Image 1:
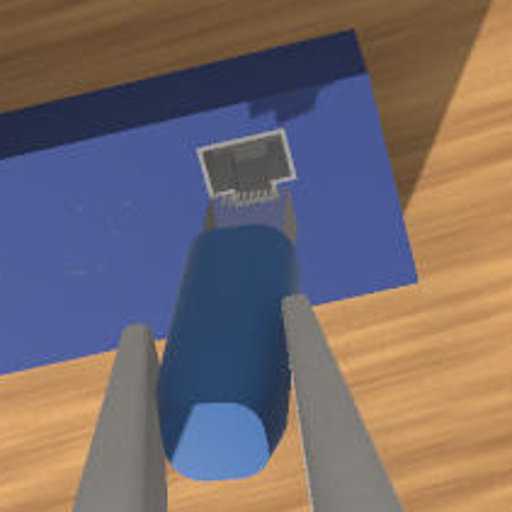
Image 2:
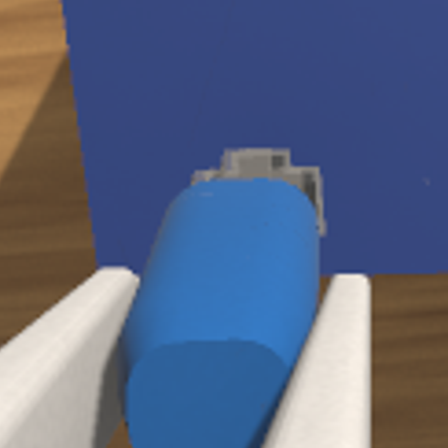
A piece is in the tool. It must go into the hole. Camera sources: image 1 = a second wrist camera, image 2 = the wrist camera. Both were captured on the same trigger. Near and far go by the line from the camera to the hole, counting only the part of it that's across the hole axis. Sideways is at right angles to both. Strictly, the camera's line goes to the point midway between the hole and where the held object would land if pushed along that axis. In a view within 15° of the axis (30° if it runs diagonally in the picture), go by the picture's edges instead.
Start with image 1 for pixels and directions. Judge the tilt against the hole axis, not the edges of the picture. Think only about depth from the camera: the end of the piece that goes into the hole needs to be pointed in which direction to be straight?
Away from the camera
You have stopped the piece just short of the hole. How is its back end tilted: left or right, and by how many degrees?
Left, 7.4°
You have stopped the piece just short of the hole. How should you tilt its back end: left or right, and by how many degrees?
Right, 7.4°
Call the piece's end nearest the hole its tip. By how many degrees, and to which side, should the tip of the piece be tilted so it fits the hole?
7.4° to the left
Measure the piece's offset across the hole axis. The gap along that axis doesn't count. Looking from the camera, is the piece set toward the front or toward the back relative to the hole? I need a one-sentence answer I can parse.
It is set toward the back.
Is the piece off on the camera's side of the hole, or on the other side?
the other side
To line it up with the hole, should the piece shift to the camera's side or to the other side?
the camera's side
